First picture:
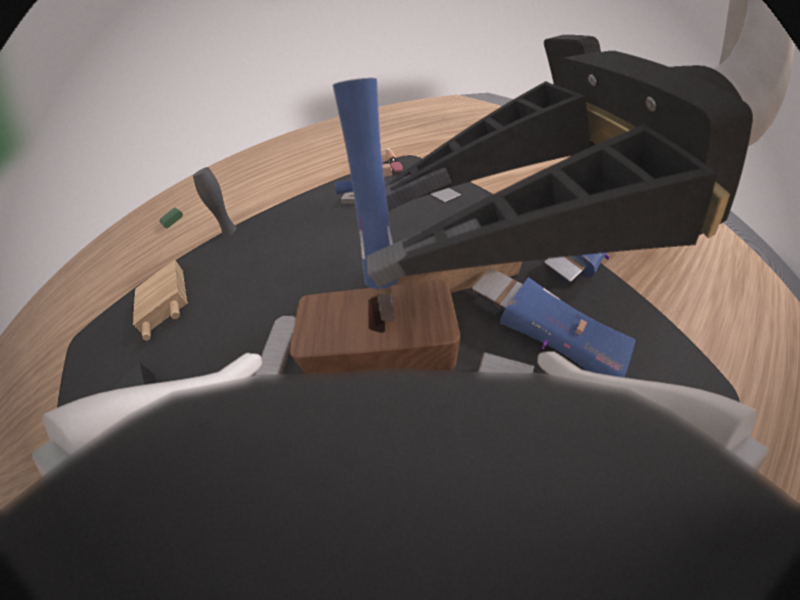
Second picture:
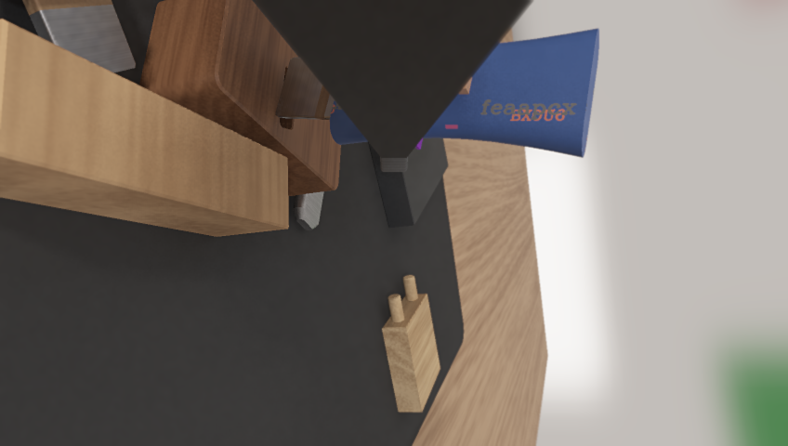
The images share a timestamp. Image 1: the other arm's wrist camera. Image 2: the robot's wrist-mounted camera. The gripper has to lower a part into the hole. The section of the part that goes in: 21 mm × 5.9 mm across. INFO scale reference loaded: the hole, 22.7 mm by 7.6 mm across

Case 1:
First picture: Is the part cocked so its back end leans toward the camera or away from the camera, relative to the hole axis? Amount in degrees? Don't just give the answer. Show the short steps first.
If it were straight, the part would be seen about 39° from end-on
It's seen about 52° from end-on
Its back end leans 52 - 39 = 13° away from the camera, so its tip points toward the camera
Answer: away, 13°
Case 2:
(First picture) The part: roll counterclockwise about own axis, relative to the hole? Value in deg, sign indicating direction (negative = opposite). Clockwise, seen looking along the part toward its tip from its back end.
4
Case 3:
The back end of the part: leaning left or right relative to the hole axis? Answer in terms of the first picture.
right
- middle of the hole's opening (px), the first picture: (376, 312)
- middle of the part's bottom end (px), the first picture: (387, 308)
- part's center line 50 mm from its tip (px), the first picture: (371, 202)
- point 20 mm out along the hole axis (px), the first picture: (369, 282)
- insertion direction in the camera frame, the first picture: [0.09, 0.64, 0.76]
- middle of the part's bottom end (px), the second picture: (287, 90)
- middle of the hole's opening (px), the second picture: (289, 100)
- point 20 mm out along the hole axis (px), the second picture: (343, 89)
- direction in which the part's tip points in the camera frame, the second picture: [-0.91, -0.10, 0.40]
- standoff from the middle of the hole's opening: 2.4 mm
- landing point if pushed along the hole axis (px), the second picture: (281, 91)
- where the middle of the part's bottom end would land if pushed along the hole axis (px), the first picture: (387, 311)
